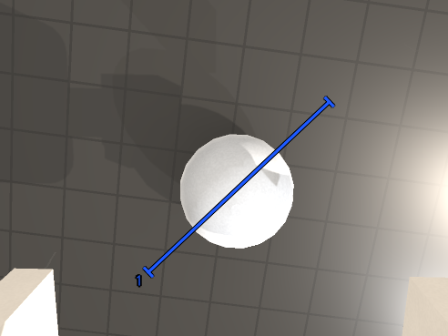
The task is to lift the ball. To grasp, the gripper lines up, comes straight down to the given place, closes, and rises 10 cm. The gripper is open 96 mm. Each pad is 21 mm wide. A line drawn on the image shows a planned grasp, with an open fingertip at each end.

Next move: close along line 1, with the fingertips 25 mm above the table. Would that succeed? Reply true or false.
true
